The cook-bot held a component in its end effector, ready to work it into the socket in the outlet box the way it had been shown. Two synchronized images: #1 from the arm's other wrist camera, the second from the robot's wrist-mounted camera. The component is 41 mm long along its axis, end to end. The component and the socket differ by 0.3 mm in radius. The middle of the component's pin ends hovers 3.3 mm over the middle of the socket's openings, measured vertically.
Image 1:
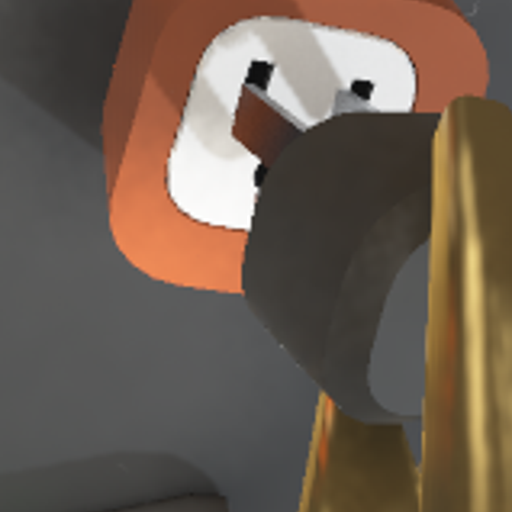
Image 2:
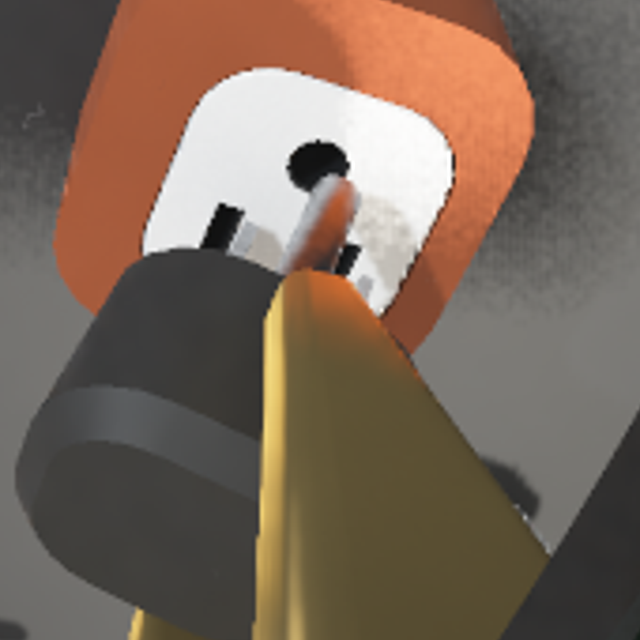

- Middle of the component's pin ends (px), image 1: [279, 151]
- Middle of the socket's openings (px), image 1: [292, 135]
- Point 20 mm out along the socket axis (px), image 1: [326, 231]
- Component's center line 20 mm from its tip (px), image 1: [366, 223]
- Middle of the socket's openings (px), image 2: [296, 214]
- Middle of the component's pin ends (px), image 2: [318, 234]
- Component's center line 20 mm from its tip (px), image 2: [256, 372]
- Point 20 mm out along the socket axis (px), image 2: [300, 338]
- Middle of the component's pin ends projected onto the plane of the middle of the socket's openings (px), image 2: [317, 216]
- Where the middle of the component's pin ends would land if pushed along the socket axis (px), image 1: [275, 136]
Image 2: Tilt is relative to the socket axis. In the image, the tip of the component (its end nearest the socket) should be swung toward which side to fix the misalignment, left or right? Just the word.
left
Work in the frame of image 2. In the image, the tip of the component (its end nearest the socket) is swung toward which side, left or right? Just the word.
right
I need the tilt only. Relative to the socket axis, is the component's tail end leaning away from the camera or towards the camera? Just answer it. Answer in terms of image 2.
Away
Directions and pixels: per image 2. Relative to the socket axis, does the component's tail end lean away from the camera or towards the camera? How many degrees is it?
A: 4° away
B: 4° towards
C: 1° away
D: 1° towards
A
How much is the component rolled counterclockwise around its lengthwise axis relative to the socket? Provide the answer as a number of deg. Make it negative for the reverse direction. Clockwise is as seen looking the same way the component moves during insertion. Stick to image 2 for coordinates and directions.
1
